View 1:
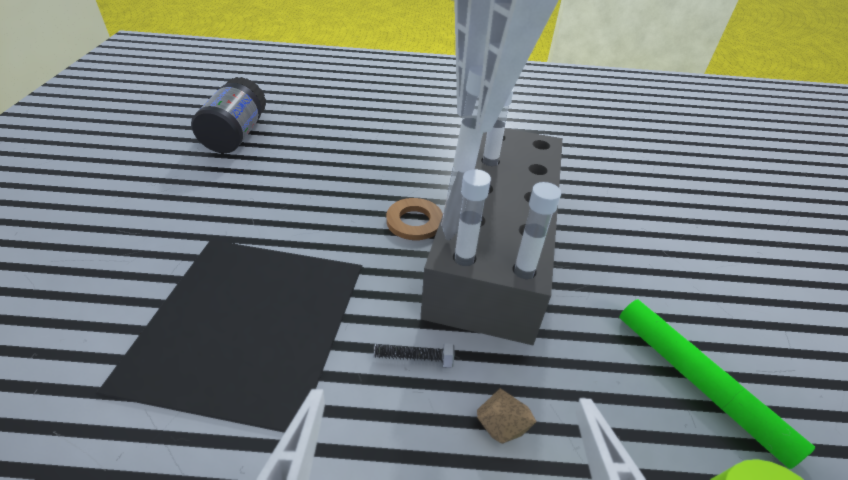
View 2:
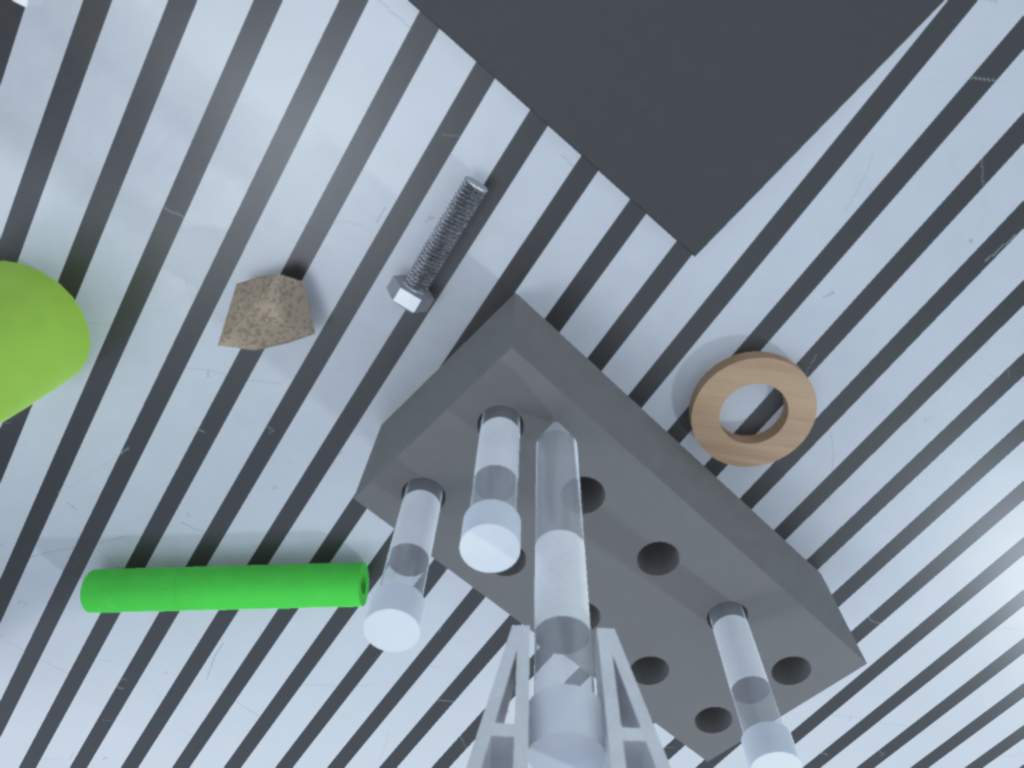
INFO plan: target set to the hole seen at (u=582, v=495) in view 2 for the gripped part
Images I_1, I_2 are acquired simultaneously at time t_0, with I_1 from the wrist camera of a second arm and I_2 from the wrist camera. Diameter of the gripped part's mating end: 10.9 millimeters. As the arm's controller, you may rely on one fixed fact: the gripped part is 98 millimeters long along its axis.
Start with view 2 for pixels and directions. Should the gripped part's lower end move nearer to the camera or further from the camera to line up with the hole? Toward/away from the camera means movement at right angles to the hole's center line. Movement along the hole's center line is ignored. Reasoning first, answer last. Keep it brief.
View 2: tip at (555, 426), hole at (582, 495)
View 1: tip at (448, 238), hole at (474, 220)
Let g be the gap along the axis, d the offset away from view 2's camera, and s the offset to the right in view 2
s ≈ -6.2 mm
In view 2 it looks -19.6 mm out along the axis: 0.57 g + 0.82 d + 0.02 s = -19.6
In view 1 it looks -13.0 mm across the axis (right is positive): 0.7 d - 0.71 s = -13.0
Solving: g = 1.6 mm, d = -24.9 mm
Answer: further
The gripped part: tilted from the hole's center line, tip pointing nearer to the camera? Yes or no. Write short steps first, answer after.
If it were straight, the gripped part would be seen about 29° from end-on
It's seen about 34° from end-on
Its tail end leans 34 - 29 = 5° further from the camera, so its tip points nearer to the camera
Answer: yes
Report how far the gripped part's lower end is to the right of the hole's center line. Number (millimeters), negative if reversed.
-6.2
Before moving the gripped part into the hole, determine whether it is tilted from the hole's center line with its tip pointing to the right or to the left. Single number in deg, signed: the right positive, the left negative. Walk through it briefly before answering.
Tip at (555, 426)
50 mm back along its center line: (559, 553)
If it were straight, that would be at (561, 538)
The difference has a component of 2.8 px to the left
At about 4.57 px/mm, that's 2.8 / 4.57 = 0.6 mm
Its tail end leans asin(0.6 / 50) = 1° that way, so its tip points to the right
Answer: 1
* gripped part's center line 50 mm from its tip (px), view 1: (464, 163)
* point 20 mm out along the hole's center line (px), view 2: (587, 537)
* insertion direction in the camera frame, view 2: [0.02, -0.44, 0.90]
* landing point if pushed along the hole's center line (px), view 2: (555, 422)
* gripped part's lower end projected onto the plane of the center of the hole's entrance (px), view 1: (448, 241)
